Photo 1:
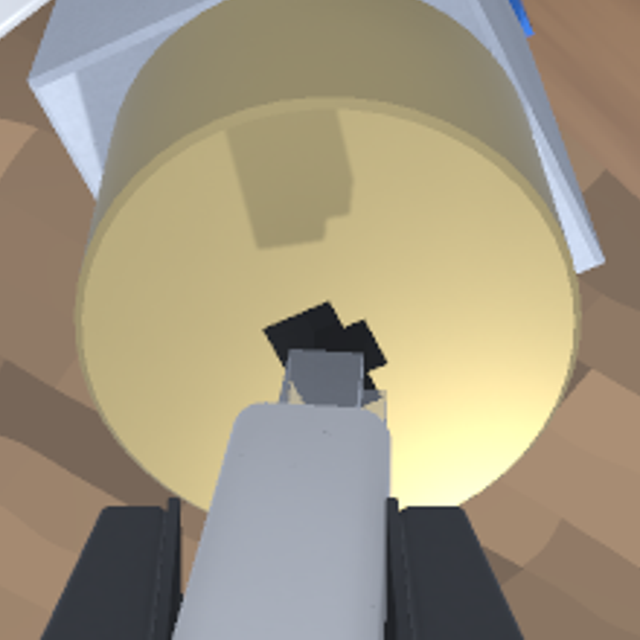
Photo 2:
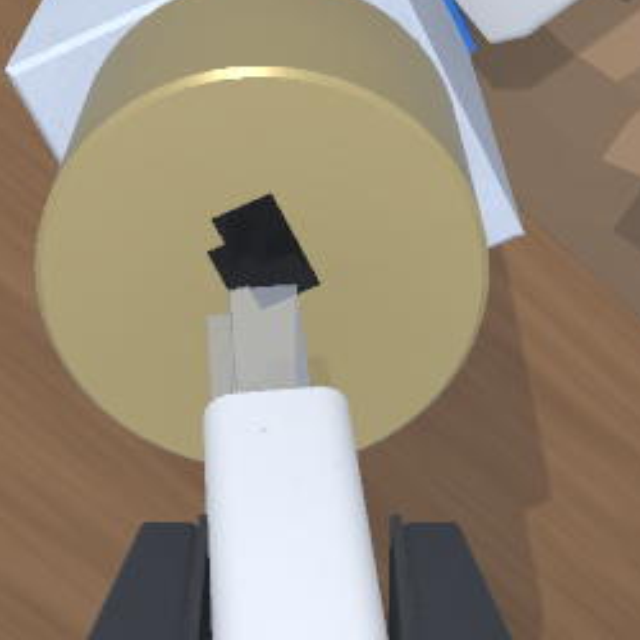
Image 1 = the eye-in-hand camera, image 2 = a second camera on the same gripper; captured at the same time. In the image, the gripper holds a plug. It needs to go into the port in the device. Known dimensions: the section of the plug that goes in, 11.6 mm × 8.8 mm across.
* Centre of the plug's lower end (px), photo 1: (326, 412)
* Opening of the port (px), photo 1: (322, 363)
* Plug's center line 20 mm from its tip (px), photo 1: (305, 538)
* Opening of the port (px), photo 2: (266, 252)
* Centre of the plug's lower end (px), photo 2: (262, 328)
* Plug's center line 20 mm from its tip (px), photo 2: (280, 500)
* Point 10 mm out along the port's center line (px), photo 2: (263, 305)
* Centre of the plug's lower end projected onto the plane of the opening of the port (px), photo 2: (265, 272)
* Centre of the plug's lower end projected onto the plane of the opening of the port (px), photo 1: (323, 341)

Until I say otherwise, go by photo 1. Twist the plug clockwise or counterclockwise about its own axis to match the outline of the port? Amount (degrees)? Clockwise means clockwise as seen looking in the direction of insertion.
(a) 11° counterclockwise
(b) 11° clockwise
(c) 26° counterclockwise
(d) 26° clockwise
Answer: c

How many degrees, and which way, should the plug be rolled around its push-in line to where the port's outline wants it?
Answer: 26° counterclockwise.

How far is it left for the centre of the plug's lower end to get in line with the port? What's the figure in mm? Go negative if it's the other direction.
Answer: +0.2

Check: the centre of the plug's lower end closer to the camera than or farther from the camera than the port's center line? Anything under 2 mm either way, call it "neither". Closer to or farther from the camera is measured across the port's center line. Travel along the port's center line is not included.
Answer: Closer

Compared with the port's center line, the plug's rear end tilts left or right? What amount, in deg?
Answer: 6° left

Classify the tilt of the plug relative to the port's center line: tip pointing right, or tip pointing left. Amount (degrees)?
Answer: 6° right

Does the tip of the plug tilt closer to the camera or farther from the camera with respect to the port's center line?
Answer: Farther

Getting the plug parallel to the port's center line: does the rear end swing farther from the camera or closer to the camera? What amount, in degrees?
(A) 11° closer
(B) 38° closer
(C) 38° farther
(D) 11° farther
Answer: D

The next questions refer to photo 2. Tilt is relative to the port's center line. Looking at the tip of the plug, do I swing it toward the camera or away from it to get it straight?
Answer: Away

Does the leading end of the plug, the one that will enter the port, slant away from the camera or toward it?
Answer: toward
